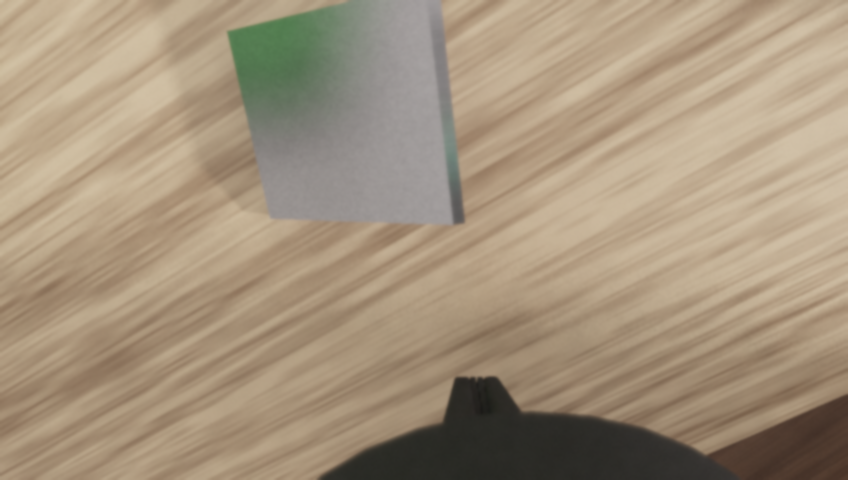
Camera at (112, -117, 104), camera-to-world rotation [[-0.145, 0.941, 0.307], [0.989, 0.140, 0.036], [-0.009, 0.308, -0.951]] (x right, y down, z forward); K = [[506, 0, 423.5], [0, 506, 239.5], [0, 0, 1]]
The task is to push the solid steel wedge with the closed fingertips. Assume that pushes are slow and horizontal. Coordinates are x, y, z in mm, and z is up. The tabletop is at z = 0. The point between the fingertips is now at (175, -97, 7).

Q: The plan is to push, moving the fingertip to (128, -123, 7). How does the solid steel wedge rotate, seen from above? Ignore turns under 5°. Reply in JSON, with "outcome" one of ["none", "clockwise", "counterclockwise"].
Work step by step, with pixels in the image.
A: The push goes from (476, 384) to (385, 159).
In the image, it goes mostly up.
The center of mass is at (370, 115).
The push's line passes through the center of mass.
Pushing up, through the center of mass, slides it with almost no turn.
Answer: {"outcome": "none"}

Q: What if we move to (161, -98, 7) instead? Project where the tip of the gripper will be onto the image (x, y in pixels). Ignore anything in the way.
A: (483, 327)

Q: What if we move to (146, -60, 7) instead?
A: (675, 289)

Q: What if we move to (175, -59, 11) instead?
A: (648, 415)

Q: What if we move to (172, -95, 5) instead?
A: (487, 371)

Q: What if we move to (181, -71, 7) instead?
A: (584, 422)
